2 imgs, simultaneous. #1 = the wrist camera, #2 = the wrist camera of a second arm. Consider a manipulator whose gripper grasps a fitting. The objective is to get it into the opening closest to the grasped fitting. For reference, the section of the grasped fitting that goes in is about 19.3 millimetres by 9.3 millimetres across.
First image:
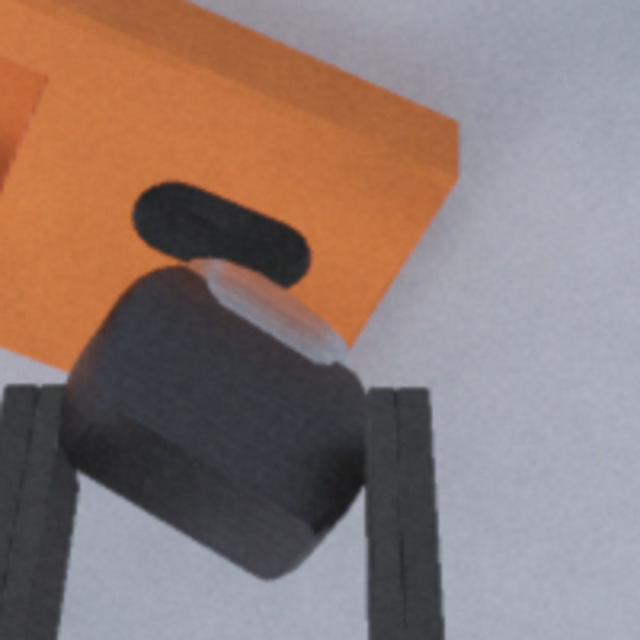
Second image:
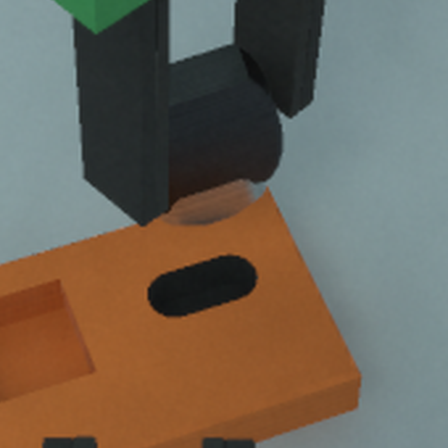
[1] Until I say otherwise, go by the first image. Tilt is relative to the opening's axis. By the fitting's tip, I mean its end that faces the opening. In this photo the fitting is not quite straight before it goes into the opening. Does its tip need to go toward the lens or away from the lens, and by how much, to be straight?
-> Toward the lens, 5°

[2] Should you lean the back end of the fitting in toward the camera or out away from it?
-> away

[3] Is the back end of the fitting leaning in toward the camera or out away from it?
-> toward

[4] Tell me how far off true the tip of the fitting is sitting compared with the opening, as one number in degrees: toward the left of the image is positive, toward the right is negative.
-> -8°

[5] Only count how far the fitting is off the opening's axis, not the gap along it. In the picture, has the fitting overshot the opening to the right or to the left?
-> It has overshot to the right.

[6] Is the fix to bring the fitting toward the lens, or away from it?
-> Away from the lens, 3.0 mm.

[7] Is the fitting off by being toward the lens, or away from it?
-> Toward the lens, 3.0 mm.

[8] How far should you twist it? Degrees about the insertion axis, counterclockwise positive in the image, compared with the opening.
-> +6

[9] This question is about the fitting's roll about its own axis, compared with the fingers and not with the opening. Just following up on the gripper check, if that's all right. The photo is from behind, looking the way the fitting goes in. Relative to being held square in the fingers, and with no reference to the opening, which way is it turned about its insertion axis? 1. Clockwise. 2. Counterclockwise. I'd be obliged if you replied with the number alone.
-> 1

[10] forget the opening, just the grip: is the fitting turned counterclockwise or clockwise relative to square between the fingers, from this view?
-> clockwise

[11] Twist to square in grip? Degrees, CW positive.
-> -31°
